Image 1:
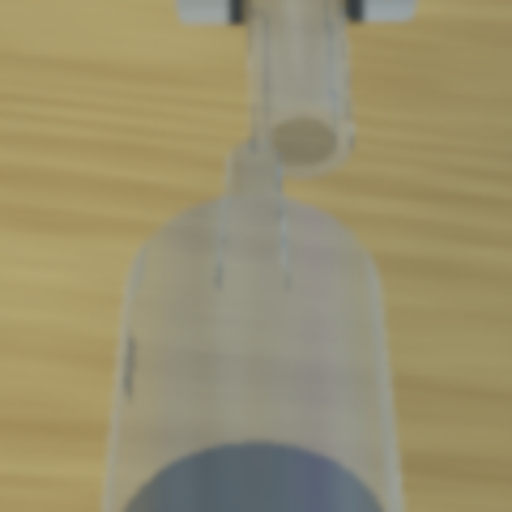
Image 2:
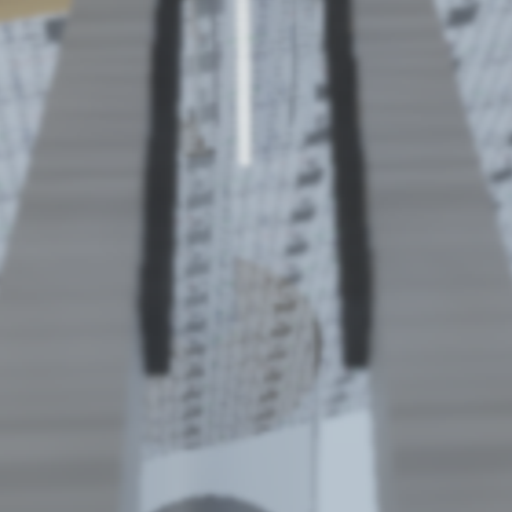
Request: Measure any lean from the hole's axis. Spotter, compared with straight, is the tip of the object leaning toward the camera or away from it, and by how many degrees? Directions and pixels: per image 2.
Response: Away from the camera, 15°

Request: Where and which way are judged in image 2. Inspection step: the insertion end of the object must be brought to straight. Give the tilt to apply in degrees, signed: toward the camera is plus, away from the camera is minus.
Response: 15°

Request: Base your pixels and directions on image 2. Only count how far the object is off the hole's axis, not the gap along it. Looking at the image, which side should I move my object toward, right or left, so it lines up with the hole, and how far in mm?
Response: Right, 4.3 mm

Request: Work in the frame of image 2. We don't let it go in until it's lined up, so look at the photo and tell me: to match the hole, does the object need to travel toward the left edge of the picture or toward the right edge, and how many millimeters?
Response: Toward the right edge, 4.3 mm

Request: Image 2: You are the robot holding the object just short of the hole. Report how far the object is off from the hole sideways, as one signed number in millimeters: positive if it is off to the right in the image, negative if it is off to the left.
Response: -4.3 mm
